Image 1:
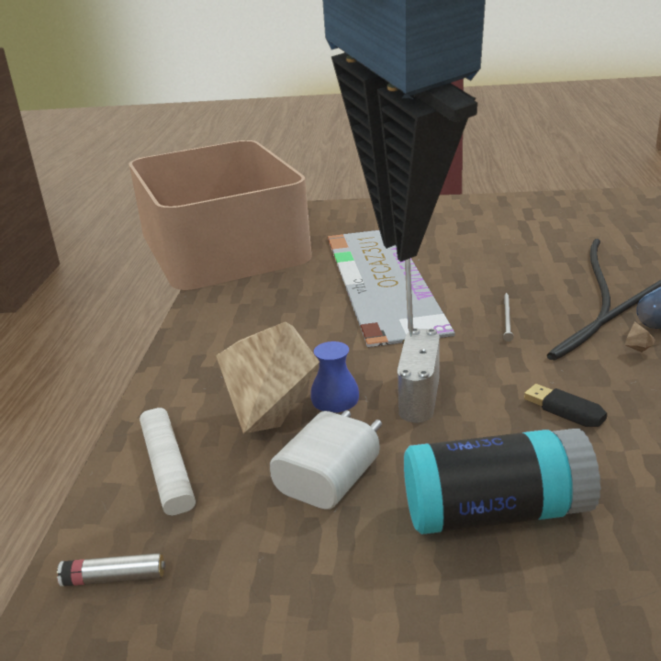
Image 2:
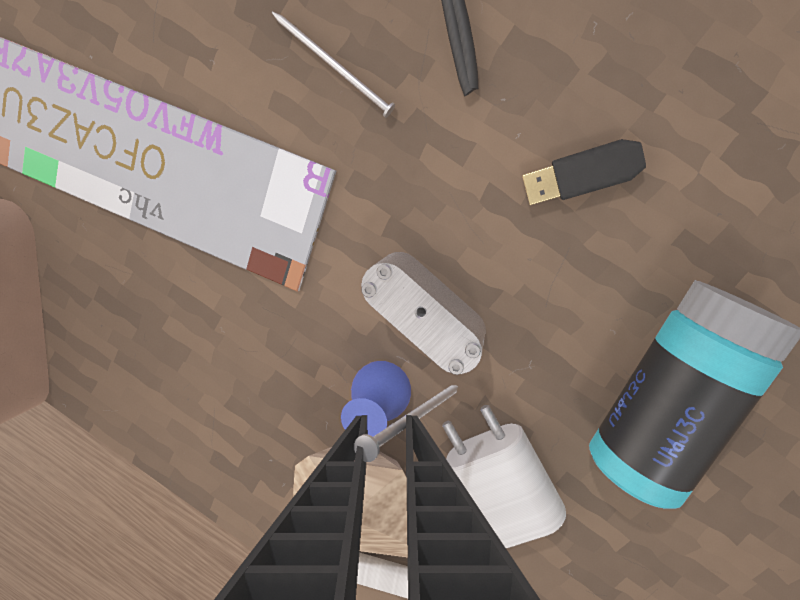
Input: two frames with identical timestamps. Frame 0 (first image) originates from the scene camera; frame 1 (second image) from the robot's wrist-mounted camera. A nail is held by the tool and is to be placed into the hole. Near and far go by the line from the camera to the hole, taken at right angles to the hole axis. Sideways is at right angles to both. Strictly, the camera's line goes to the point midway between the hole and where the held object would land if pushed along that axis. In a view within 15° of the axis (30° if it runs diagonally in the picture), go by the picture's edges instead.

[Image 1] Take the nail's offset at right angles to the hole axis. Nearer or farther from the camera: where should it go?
farther
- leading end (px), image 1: (411, 336)
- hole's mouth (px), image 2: (420, 312)
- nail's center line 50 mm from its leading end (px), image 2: (390, 432)
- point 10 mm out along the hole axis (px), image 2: (416, 319)
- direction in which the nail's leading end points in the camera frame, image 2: [0.45, -0.09, 0.89]
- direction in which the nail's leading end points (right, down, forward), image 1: [0.07, 0.98, 0.21]
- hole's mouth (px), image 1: (422, 351)

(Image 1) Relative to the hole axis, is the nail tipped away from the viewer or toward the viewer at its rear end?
away

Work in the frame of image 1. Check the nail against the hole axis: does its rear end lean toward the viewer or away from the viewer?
away
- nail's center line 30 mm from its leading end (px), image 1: (408, 279)

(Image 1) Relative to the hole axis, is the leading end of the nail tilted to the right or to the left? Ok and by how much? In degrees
right, 1.6 deg

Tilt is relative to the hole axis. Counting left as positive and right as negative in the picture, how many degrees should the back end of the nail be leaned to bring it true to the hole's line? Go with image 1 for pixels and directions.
-1.6°
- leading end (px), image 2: (457, 386)
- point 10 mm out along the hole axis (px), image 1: (422, 336)
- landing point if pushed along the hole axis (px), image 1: (411, 375)
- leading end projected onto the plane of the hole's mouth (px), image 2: (463, 361)

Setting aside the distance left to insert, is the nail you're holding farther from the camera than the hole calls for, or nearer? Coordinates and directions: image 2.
Farther

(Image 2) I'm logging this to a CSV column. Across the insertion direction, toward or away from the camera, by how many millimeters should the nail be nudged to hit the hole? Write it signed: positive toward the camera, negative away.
11.9

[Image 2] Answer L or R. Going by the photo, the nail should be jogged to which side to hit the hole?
L

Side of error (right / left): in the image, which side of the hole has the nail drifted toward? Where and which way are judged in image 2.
Right
